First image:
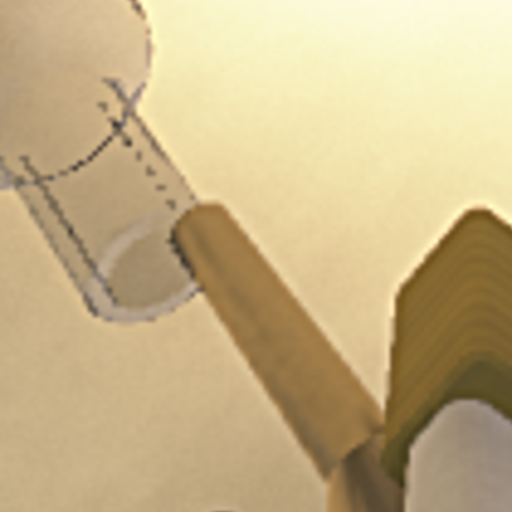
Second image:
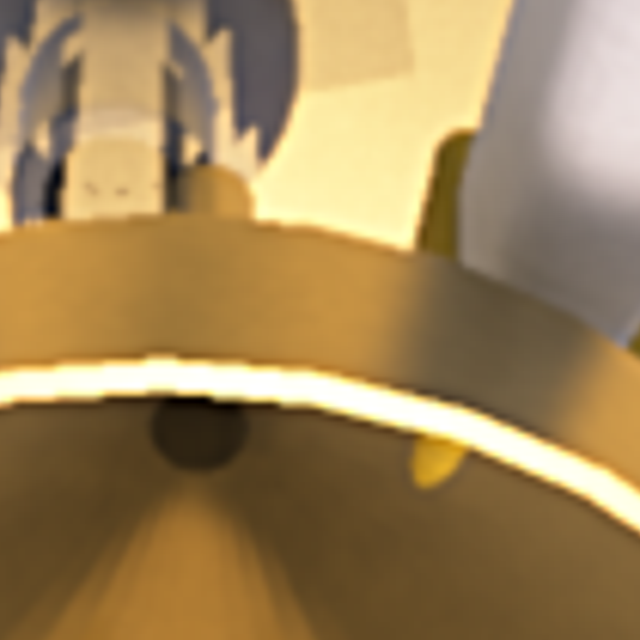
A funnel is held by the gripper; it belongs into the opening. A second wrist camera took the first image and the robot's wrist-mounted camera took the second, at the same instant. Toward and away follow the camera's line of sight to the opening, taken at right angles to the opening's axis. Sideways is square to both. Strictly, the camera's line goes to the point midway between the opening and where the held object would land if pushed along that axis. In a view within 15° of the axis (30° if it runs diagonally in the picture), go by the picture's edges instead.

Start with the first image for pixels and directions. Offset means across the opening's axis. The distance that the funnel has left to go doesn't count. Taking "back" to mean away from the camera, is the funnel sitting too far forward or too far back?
too far forward
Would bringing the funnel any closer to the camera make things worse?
Yes
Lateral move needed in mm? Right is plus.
-4.6 mm
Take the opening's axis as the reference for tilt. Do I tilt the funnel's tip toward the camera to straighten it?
No.
